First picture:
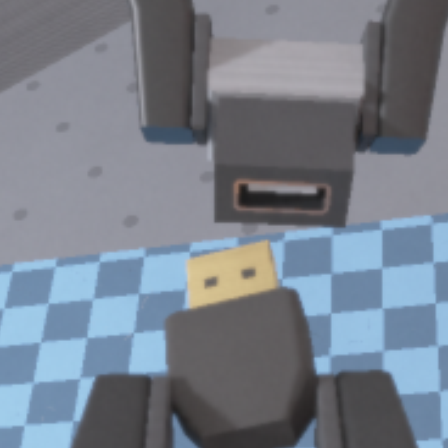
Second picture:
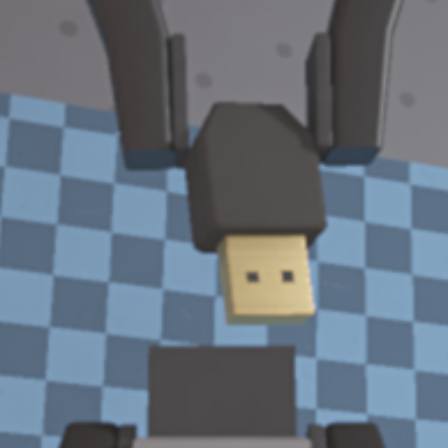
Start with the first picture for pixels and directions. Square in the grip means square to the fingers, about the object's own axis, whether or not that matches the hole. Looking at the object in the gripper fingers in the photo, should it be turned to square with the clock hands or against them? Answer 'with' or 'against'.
with

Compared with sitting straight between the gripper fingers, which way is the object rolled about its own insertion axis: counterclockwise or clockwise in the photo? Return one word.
counterclockwise

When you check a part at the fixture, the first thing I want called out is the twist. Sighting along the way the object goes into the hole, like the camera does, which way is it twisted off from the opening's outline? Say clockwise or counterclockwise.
counterclockwise

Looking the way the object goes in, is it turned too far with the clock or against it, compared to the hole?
Against it

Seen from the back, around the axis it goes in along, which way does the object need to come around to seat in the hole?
Clockwise

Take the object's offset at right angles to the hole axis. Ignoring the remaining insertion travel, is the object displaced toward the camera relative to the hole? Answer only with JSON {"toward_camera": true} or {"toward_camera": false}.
{"toward_camera": false}

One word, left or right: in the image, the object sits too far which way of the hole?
left

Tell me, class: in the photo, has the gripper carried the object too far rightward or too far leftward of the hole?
It has carried it too far leftward.

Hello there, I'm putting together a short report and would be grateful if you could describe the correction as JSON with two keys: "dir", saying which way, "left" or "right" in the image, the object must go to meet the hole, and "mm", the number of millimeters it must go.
{"dir": "right", "mm": 7}

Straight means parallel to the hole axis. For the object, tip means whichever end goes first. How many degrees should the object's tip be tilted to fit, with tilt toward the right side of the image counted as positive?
6°

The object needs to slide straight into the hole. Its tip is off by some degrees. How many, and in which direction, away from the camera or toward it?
7 degrees, away from the camera.

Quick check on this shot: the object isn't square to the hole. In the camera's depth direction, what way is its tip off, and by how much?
Away from the camera, 7°
